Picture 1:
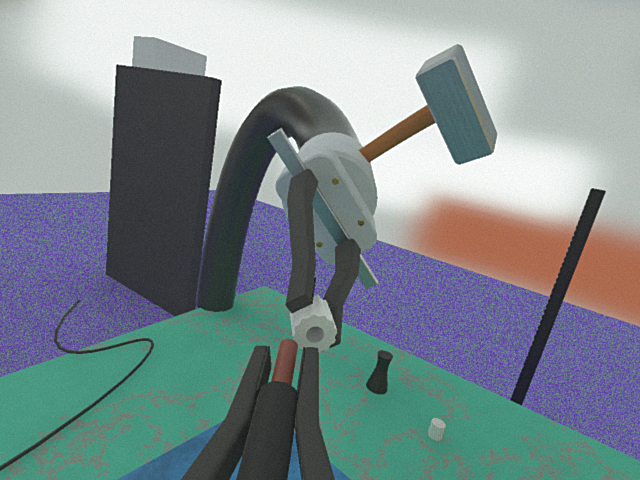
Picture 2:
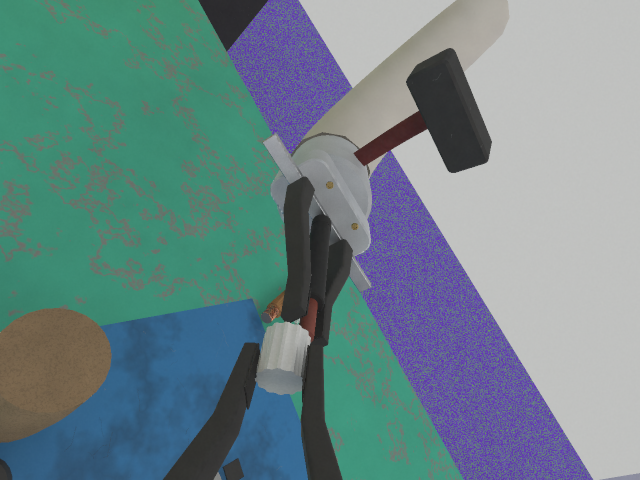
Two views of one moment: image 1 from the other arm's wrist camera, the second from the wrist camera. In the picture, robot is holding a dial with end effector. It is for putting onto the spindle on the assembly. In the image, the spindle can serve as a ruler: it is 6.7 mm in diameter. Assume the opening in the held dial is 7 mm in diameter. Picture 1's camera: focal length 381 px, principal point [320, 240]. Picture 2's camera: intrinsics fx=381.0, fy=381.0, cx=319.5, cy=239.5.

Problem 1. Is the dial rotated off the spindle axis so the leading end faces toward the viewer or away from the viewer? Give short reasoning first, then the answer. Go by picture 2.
If it were straight, the dial would be seen about 41° from end-on
It's seen about 55° from end-on
Its tail end leans 55 - 41 = 14° away from the viewer, so its leading end points toward the viewer
So: Toward

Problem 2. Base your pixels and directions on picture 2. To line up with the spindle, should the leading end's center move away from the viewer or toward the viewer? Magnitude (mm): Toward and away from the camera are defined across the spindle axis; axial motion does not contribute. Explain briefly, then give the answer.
Picture 2: leading end at [287, 336], spindle at [305, 337]
Picture 1: leading end at [315, 334], spindle at [288, 345]
Let g be the gap along the axis, d the offset away from picture 2's camera, and s the offset to the right in picture 2
s ≈ -6.7 mm
In picture 2 it looks 0.5 mm out along the axis: 0.65 g + 0.76 d + 0.03 s = 0.5
In picture 1 it looks 5.8 mm out along the axis: 0.67 g - 0.58 d + 0.46 s = 5.8
Solving: g = 8.1 mm, d = -6.0 mm
So: Away, 6.0 mm

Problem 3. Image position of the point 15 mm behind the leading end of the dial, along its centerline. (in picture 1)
[310, 315]

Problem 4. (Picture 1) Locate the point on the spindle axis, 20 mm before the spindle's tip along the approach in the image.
[295, 312]

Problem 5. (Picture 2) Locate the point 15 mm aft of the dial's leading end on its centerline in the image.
[281, 373]

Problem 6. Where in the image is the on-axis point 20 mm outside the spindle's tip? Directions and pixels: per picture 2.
[300, 375]

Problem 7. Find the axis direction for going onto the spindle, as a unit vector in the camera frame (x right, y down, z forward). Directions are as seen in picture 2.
[0.06, -0.44, 0.90]

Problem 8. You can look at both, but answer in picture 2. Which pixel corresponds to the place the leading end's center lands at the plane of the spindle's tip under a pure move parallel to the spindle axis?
[290, 322]

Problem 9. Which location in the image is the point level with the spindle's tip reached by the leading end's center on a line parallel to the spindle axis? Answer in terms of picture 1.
[313, 349]

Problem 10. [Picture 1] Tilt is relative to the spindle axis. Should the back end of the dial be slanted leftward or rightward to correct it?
It should be slanted rightward.

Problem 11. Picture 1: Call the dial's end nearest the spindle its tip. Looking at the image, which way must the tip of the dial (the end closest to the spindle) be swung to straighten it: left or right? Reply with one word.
left
